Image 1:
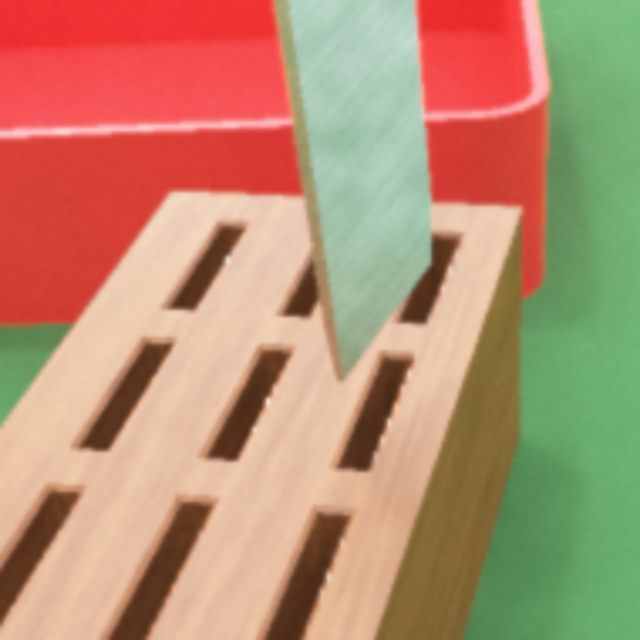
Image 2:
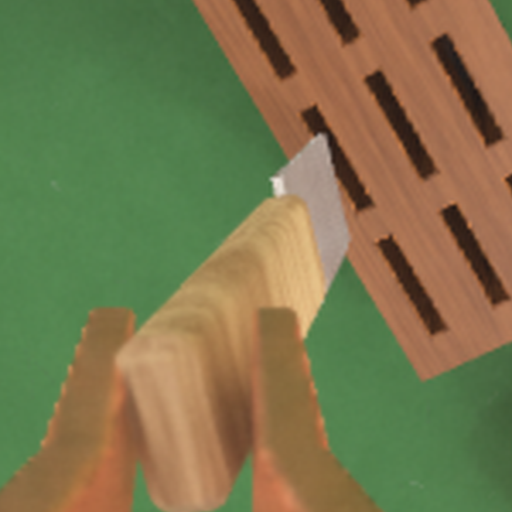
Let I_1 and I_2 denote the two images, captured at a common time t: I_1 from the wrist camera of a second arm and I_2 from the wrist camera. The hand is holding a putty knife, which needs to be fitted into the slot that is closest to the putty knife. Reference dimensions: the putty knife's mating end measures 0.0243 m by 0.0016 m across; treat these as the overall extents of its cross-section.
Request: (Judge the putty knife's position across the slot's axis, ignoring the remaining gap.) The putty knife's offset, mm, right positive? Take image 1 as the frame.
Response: 1.8 mm
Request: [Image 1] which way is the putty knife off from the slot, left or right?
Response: right
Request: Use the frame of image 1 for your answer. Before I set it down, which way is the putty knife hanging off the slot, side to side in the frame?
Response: Right
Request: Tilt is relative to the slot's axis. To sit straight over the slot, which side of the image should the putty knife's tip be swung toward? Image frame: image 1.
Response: Left
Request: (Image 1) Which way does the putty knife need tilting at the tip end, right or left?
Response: Left
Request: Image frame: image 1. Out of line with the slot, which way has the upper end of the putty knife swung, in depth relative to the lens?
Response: Toward the lens
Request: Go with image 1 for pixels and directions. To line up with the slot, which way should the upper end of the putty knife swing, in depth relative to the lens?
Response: Away from the lens
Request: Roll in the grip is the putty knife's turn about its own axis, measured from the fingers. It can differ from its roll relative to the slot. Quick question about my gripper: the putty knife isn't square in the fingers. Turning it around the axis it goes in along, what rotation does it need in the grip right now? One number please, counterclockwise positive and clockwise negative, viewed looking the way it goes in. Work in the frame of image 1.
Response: -14.3°
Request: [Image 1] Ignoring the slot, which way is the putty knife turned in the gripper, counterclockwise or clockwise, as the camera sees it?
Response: It's turned counterclockwise in the gripper.
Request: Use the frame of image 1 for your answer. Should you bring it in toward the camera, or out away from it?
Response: In toward the camera
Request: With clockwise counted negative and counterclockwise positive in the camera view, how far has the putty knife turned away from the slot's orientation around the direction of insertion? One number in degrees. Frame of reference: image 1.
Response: -15.2°
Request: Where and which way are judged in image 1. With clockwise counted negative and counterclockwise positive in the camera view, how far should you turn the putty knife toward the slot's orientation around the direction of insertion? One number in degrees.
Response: +15.2°
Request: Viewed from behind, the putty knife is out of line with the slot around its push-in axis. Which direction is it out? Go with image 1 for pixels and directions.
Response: Clockwise
